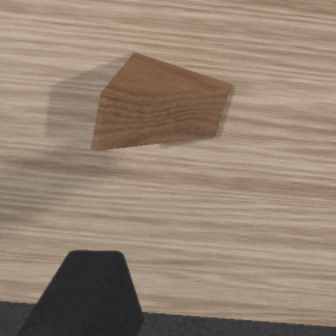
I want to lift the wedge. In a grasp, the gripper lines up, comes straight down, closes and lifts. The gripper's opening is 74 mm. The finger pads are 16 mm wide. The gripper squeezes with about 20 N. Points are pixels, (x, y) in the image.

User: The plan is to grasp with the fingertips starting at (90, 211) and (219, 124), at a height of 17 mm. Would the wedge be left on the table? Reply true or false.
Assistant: true
